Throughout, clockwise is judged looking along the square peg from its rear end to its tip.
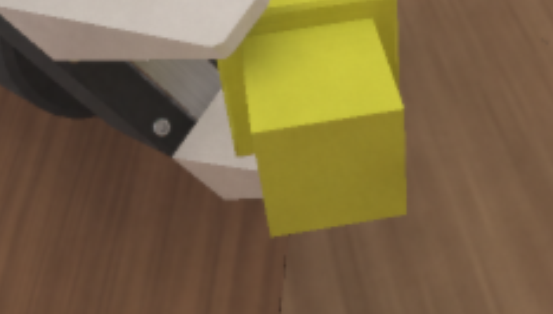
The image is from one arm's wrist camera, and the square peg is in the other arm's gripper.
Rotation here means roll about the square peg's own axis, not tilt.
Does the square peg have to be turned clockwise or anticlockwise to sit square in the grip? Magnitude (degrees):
clockwise, 31°
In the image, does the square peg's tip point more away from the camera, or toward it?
toward
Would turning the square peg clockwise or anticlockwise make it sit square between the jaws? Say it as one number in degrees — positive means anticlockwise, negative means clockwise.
-31
